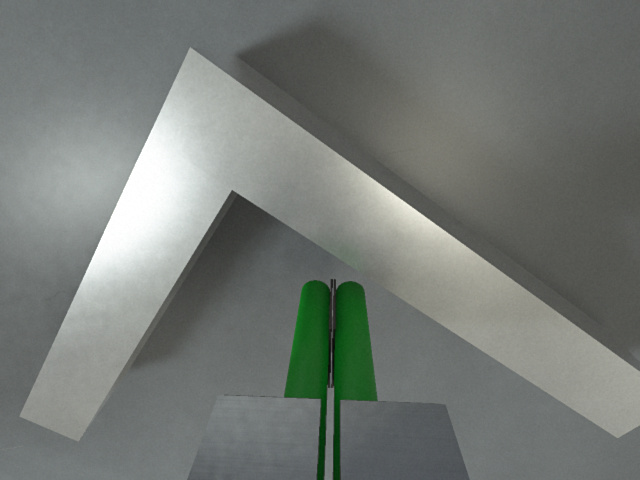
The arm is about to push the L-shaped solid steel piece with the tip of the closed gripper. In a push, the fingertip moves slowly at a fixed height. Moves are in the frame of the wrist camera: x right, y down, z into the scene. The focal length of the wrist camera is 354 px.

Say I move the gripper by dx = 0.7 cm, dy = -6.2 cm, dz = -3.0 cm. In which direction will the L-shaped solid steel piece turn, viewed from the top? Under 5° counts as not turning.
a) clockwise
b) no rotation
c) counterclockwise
c

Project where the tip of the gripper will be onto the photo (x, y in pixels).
(370, 50)

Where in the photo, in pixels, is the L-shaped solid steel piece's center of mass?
(304, 272)
